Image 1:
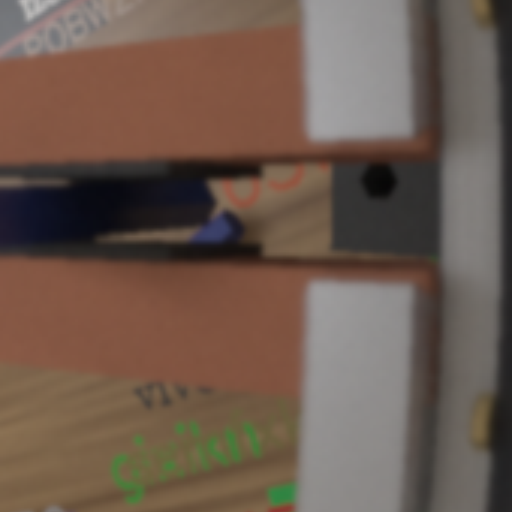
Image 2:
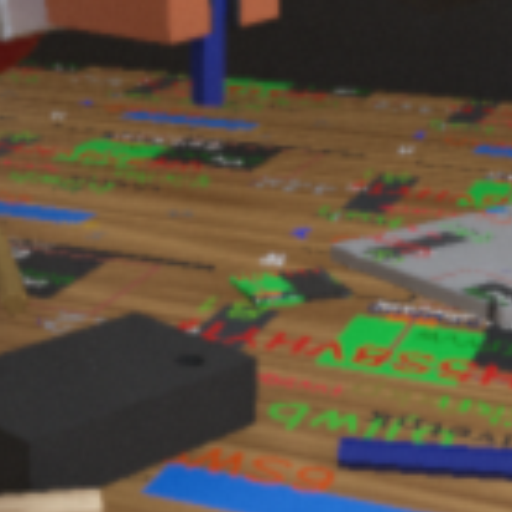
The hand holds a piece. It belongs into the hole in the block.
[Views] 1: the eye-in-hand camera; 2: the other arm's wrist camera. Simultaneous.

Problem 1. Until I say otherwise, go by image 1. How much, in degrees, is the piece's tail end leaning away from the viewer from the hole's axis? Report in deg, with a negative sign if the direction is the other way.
0

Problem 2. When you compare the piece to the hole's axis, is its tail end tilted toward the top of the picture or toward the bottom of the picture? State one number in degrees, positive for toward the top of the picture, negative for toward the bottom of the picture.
2

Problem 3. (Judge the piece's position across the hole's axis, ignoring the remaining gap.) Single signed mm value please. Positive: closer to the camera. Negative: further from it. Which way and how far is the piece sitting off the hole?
-4

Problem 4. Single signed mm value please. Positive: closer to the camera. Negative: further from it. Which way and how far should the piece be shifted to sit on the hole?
4
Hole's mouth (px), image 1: [379, 180]
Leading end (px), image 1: [194, 202]
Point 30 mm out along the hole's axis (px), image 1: [314, 190]
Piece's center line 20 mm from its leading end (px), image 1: [107, 208]
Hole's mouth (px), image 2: [190, 360]
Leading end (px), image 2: [208, 103]
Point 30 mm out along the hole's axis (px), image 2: [191, 235]
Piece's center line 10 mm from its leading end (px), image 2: [208, 54]
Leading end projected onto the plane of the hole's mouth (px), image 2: [204, 365]
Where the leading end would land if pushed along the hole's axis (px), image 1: [356, 180]
